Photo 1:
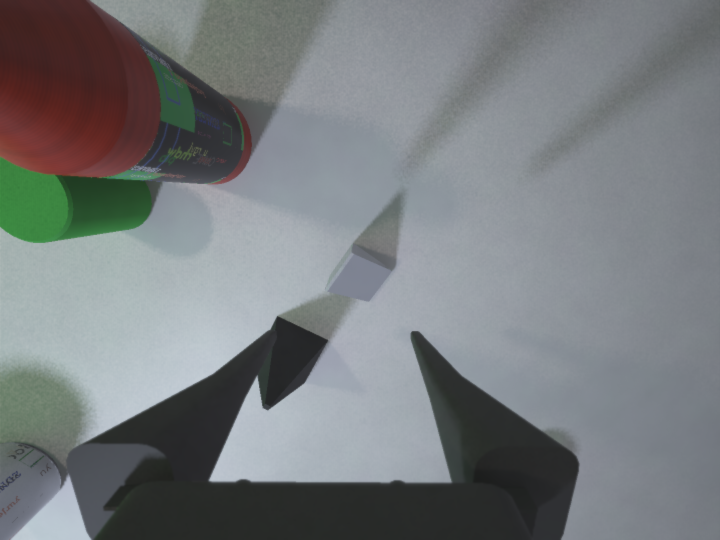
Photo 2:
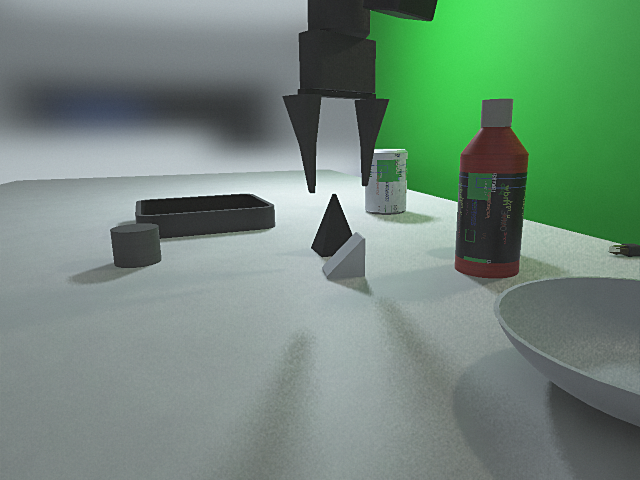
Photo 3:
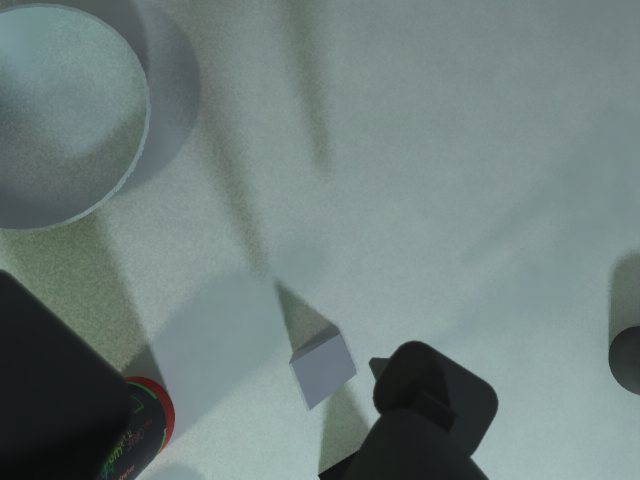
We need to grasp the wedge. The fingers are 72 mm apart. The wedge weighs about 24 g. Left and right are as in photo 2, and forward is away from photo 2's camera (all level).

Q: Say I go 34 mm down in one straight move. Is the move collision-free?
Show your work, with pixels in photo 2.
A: Path of the gripper's tip: (340, 189) to (340, 222)
Height above the table: 83 mm to 50 mm
Nothing is in the way.
Answer: Yes
